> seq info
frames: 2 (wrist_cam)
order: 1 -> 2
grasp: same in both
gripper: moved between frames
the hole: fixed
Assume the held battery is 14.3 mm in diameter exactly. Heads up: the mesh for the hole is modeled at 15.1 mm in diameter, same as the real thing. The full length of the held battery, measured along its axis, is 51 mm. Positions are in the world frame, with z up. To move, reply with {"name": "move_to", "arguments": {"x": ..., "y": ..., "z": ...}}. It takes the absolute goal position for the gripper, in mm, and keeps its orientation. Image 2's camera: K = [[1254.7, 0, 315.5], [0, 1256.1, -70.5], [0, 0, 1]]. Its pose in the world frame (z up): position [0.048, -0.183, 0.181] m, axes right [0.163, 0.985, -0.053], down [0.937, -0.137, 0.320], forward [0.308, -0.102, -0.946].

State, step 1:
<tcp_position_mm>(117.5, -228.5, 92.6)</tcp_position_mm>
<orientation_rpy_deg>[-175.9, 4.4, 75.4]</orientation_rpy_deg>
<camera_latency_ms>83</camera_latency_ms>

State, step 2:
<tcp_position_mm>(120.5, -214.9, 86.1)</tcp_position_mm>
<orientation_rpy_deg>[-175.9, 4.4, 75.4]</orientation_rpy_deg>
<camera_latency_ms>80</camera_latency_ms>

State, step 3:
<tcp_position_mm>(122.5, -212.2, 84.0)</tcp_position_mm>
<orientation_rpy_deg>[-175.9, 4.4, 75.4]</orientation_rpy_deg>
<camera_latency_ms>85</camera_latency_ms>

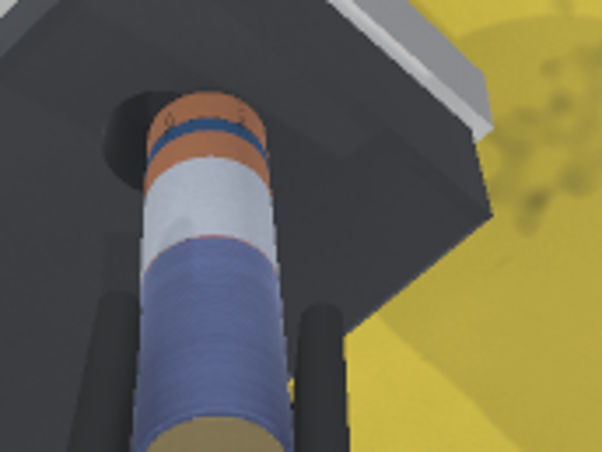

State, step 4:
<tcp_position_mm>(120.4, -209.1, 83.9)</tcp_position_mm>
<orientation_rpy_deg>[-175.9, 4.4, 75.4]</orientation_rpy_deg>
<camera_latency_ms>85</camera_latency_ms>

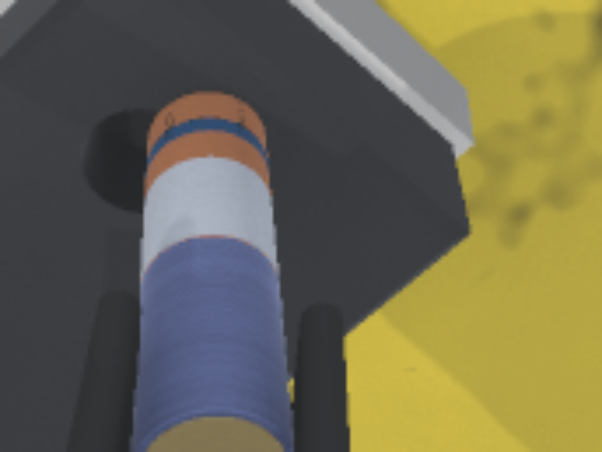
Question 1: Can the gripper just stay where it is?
{"name": "move_to", "arguments": {"x": 120.4, "y": -209.1, "z": 83.9}}
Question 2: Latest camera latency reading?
85 ms
